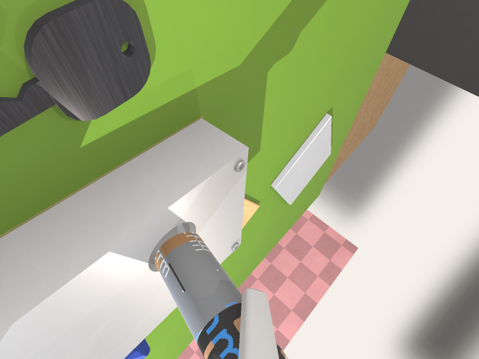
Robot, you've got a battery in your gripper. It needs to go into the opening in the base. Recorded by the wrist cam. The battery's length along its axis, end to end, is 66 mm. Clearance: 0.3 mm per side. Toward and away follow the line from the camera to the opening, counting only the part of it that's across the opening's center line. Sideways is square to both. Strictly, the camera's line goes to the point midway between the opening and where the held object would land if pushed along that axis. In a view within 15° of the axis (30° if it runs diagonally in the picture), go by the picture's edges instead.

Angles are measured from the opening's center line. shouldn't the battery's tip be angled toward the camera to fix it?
yes
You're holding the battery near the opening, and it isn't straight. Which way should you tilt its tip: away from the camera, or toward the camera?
toward
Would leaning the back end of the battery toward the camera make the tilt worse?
Yes
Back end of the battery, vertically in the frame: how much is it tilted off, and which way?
11°, down
